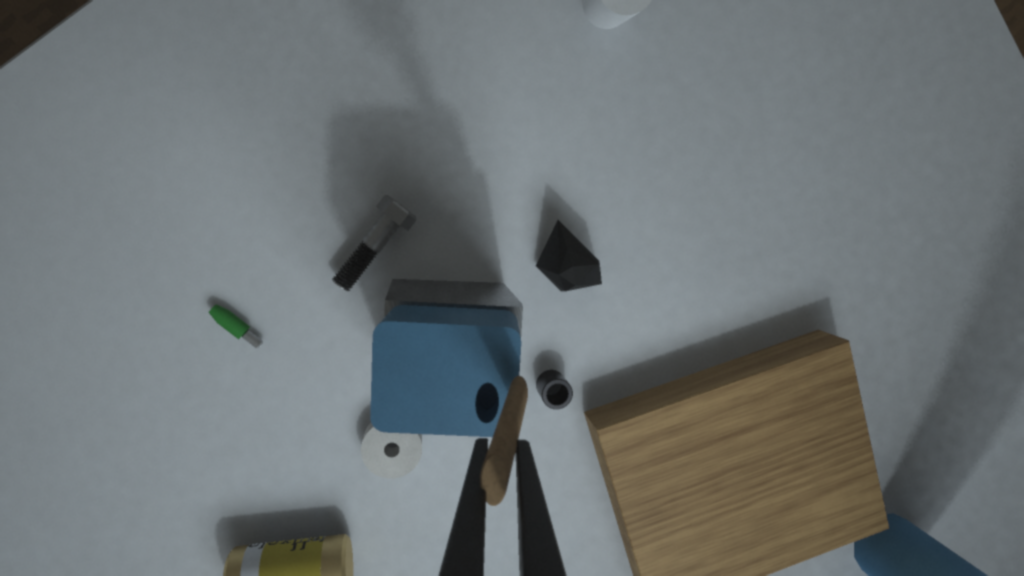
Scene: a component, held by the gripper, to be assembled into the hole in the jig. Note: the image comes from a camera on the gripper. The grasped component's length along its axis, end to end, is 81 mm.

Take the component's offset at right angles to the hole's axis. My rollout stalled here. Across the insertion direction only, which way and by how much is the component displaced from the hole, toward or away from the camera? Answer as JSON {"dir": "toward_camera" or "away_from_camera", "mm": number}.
{"dir": "toward_camera", "mm": 5}
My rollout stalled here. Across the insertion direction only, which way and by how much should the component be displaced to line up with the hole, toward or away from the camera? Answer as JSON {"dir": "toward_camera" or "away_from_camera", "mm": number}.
{"dir": "away_from_camera", "mm": 5}
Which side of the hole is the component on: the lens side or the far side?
the lens side
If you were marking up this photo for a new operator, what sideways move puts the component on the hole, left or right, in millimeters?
Left, 13 mm
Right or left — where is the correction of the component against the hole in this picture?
Left
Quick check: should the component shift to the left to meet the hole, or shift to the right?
It should shift to the left.
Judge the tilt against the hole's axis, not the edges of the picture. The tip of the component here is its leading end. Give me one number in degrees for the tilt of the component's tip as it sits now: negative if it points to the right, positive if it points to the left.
-6.7°
